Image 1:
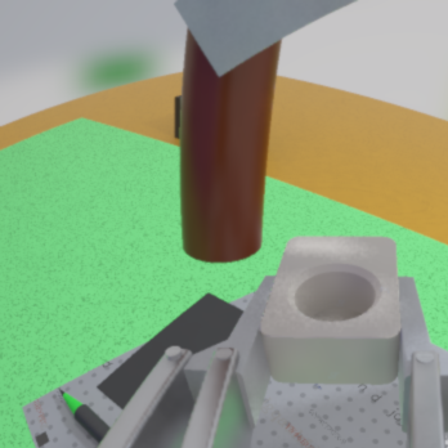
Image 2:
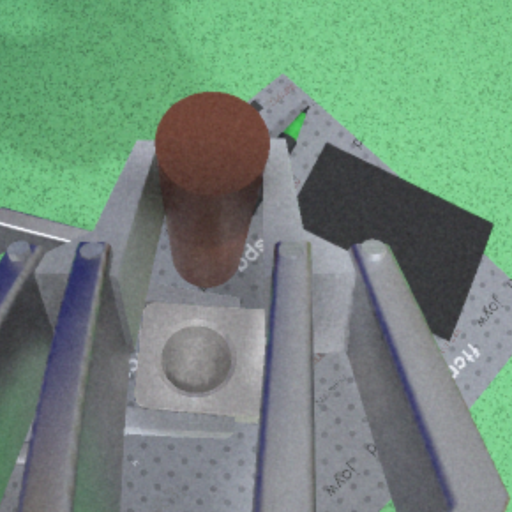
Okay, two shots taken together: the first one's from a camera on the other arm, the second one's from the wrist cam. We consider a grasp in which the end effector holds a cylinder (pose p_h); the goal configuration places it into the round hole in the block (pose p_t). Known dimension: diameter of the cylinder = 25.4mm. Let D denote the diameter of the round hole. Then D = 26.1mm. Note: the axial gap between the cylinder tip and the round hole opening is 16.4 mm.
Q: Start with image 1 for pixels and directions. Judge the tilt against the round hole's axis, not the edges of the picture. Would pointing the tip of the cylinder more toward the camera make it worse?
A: Yes

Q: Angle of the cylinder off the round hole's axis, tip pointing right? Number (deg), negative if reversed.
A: -10

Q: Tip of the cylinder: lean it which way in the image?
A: Right

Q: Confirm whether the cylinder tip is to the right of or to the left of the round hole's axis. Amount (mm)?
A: 33 mm left

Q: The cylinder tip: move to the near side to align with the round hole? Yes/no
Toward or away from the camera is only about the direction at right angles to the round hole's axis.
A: yes

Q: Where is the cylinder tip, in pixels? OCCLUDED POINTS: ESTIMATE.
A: (222, 242)

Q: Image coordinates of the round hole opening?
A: (334, 289)

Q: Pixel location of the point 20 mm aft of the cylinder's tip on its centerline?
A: (222, 181)

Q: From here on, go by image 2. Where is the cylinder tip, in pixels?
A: (206, 253)

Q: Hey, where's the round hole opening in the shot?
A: (195, 357)

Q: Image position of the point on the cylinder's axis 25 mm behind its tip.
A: (207, 232)

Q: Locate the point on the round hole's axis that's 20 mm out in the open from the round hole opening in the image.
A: (191, 342)

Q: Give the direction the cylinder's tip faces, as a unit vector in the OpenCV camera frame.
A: [-0.19, 0.39, 0.90]

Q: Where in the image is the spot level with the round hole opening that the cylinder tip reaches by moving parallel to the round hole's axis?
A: (208, 271)

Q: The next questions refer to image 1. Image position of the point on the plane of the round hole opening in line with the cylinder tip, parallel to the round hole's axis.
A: (231, 285)
